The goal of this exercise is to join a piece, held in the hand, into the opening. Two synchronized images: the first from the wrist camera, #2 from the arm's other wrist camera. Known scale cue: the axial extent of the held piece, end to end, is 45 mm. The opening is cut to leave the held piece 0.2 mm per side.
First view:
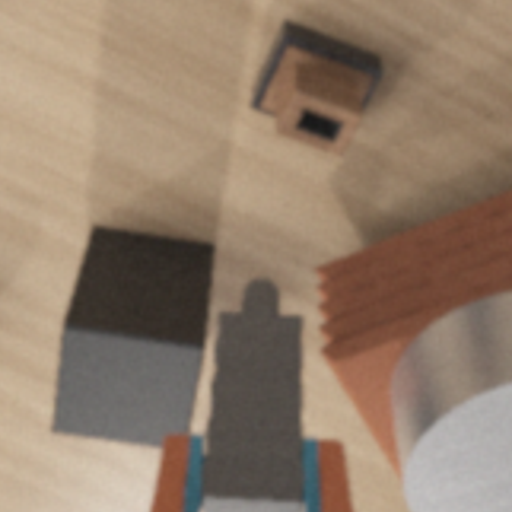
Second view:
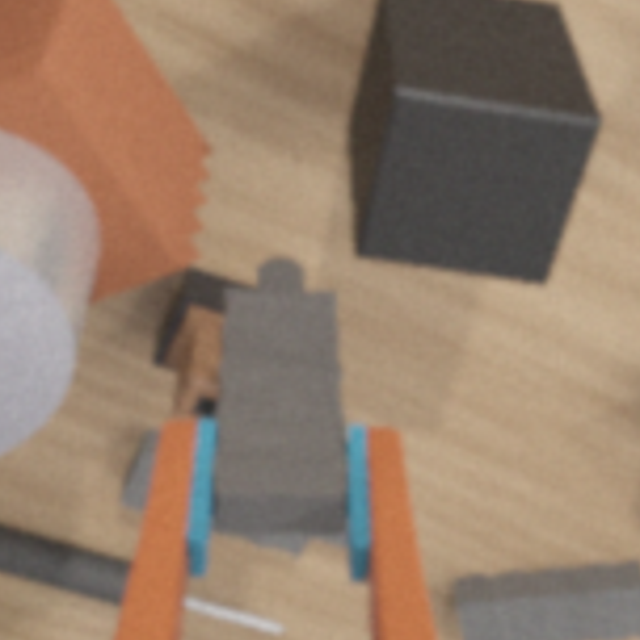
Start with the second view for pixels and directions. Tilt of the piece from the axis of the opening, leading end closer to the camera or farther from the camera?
farther

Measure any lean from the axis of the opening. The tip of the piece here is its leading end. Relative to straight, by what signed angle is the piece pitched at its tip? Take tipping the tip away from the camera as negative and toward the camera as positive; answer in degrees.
-6°

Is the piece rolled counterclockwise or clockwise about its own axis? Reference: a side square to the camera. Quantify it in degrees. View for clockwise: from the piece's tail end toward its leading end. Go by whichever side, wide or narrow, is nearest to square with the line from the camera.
Can't tell exactly from this view: somewhere between 19° clockwise and 14° counterclockwise. A closer look or another angle would help.

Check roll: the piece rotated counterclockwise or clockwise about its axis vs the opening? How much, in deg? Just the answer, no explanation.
counterclockwise, 21°

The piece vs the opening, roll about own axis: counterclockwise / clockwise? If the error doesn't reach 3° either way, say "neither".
counterclockwise

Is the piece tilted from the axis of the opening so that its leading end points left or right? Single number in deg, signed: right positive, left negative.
-1

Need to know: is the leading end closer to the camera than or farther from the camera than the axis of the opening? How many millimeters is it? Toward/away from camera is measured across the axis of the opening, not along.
closer, 31.6 mm

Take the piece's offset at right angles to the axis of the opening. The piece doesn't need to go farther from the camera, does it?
Yes, it does.
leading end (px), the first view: [262, 281]
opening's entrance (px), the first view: [319, 125]
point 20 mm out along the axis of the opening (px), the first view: [325, 192]
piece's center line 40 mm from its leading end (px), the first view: [252, 482]
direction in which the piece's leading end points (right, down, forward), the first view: [0.06, -0.52, 0.85]
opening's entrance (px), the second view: [218, 410]
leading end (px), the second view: [280, 262]
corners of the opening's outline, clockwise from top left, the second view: [201, 396], [244, 409], [235, 425], [193, 412]
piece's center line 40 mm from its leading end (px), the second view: [280, 481]
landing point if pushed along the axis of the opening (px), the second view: [280, 251]
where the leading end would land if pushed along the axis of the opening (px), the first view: [262, 273]

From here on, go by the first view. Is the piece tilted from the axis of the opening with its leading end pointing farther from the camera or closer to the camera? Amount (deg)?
closer, 6°
